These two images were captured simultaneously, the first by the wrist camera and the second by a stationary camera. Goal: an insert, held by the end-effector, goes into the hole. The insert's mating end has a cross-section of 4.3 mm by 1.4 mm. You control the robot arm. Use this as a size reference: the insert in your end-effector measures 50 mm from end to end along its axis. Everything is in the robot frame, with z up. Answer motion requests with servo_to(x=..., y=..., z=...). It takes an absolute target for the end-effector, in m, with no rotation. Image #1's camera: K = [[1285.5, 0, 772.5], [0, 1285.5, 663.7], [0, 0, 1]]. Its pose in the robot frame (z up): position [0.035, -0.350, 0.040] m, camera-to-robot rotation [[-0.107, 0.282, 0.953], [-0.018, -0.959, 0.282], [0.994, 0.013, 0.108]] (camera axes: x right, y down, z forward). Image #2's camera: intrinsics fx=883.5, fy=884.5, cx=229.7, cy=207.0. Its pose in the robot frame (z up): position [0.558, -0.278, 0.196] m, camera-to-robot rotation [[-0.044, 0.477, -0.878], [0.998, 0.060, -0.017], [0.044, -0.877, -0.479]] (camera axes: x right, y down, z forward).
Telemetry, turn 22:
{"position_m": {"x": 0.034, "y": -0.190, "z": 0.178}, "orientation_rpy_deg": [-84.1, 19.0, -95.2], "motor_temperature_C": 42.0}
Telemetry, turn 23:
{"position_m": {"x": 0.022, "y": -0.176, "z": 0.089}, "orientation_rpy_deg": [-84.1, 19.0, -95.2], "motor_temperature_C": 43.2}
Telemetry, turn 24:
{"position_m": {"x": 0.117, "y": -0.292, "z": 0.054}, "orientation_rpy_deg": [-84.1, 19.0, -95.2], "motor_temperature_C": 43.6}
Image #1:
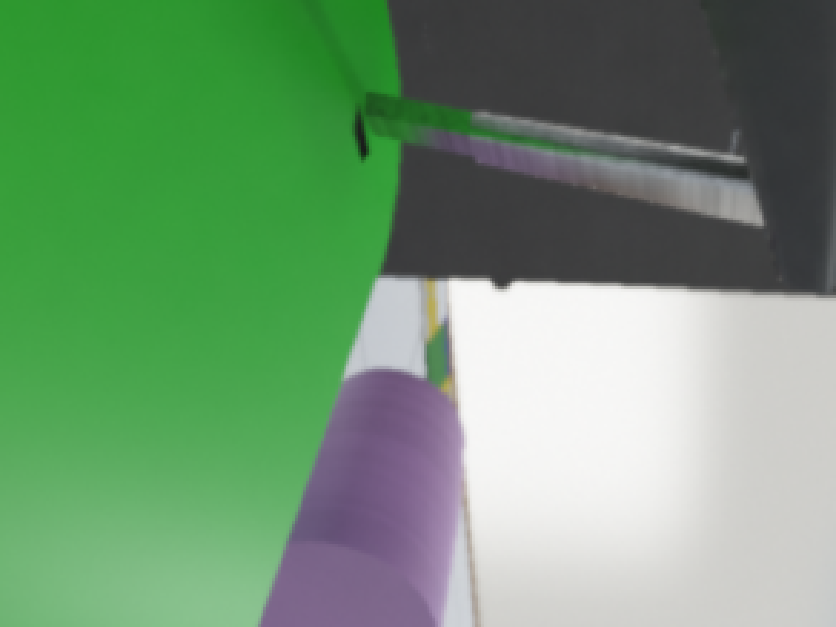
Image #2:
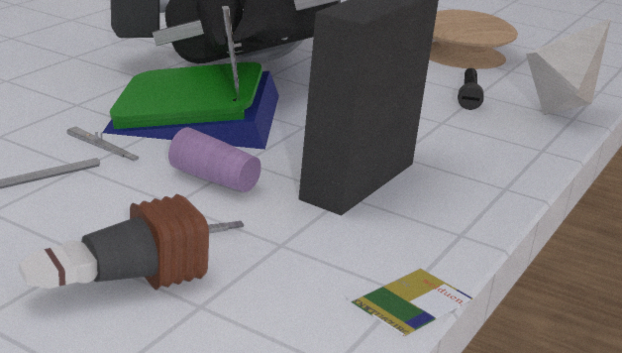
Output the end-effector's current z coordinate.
0.054 m

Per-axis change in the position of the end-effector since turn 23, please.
{"x": 0.095, "y": -0.116, "z": -0.035}

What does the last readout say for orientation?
[-84.1, 19.0, -95.2]

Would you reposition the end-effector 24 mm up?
servo_to(x=0.117, y=-0.292, z=0.078)
